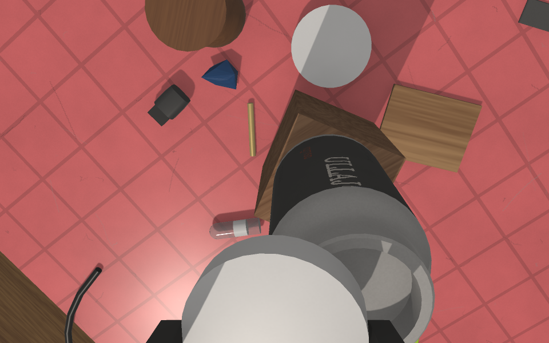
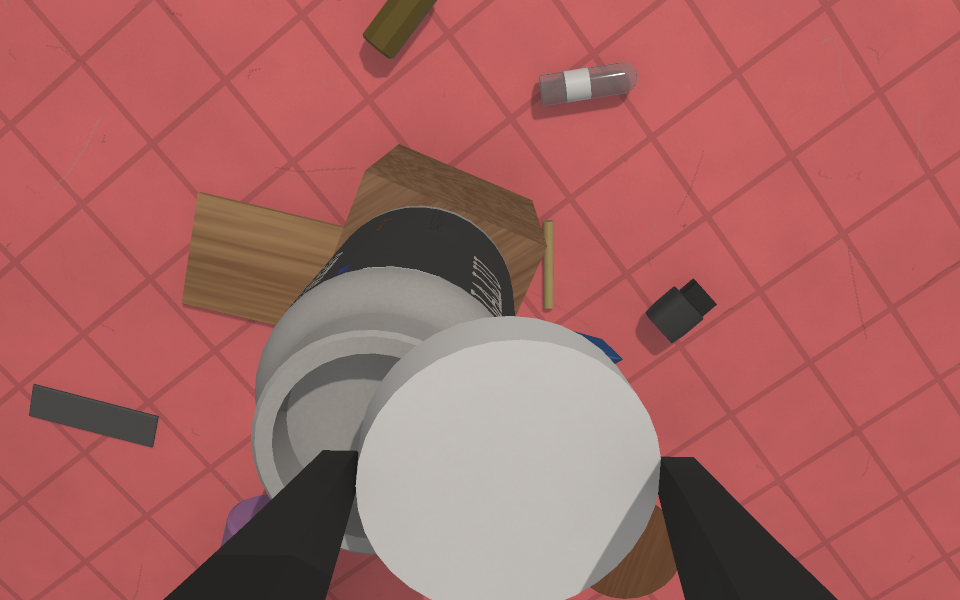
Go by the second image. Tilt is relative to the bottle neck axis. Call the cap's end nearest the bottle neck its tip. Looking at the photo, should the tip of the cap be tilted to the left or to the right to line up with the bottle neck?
To the right.

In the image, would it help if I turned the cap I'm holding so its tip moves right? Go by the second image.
Yes

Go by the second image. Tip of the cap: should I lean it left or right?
Right.

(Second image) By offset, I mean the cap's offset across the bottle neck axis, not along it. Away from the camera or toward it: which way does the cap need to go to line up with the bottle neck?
away

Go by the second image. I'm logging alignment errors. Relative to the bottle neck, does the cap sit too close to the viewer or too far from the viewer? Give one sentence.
It sits too close to the viewer.

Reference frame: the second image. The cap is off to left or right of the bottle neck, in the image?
Right
